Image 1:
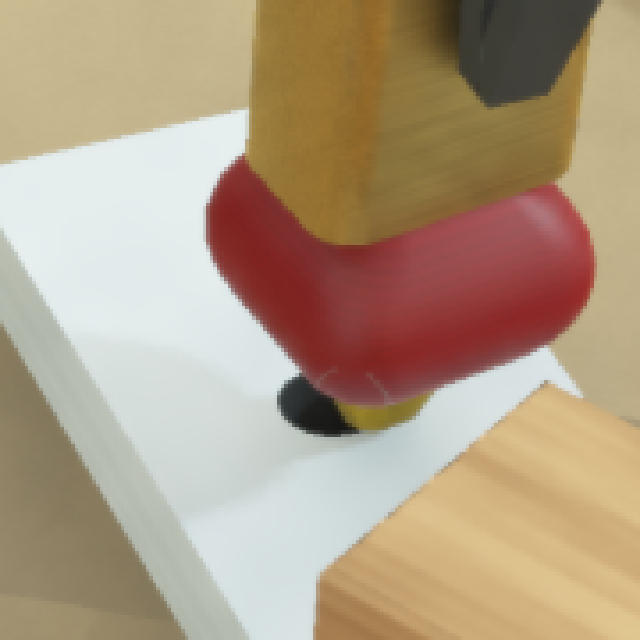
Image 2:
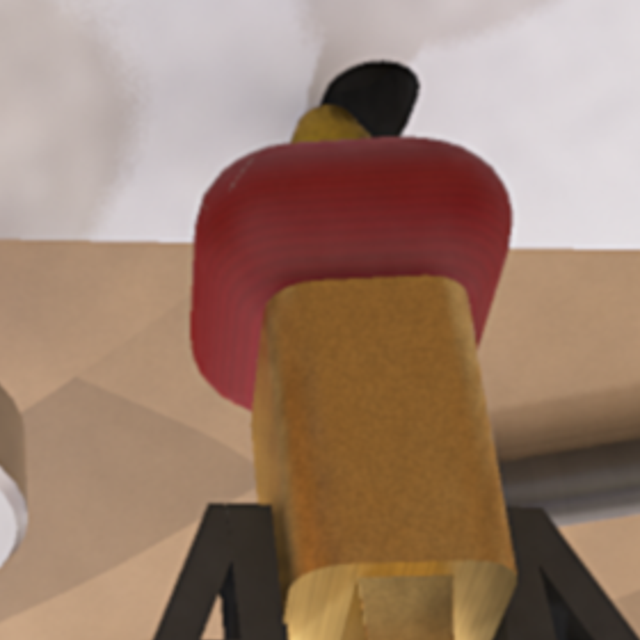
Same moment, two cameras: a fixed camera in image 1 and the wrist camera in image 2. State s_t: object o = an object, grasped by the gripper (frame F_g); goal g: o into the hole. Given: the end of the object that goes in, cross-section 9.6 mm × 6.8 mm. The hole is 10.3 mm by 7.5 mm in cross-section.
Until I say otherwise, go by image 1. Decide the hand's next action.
Roll the object 7 deg clockwise, as seen from its back end. Shift the object 3 mm to the left and 2 mm further from the camera. Then push it straight in.
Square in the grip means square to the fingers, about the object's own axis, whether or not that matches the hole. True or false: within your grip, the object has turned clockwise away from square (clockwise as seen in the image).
False
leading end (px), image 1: [381, 408]
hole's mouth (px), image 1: [346, 398]
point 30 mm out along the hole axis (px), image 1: [375, 51]
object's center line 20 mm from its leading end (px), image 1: [405, 184]
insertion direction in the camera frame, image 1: [-0.03, 0.67, 0.74]
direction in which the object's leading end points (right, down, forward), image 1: [-0.04, 0.66, 0.75]
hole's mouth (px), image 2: [366, 109]
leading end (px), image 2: [322, 132]
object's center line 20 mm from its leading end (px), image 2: [349, 339]
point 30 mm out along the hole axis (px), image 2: [422, 431]
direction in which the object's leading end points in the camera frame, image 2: [0.02, -0.87, 0.49]
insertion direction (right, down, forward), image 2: [0.00, -0.87, 0.50]
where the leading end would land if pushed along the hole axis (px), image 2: [320, 118]
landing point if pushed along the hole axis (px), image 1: [379, 423]
